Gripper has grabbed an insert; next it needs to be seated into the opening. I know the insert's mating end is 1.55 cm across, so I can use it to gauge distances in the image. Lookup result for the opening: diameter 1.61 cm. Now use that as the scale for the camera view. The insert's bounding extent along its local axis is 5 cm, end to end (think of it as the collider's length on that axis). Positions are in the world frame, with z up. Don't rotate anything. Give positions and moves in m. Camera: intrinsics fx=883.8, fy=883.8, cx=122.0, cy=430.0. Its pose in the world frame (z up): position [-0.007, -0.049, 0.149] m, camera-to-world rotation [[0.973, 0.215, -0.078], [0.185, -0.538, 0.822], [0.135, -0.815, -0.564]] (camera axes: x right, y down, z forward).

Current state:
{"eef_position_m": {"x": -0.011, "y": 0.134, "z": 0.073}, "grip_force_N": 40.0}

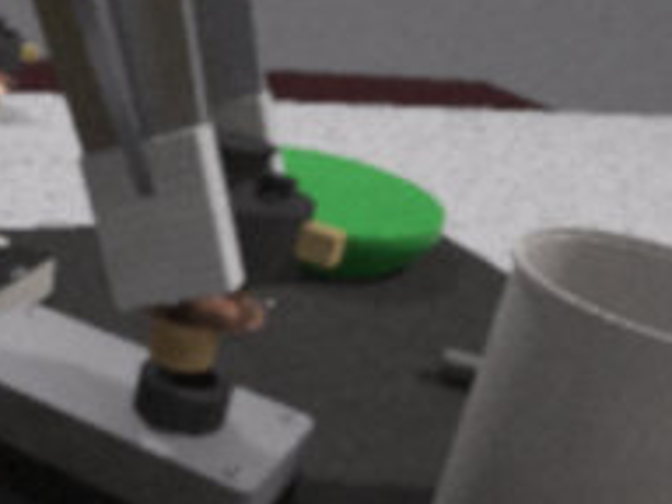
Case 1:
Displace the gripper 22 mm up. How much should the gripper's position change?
{"x": 0.000, "y": 0.000, "z": 0.022}
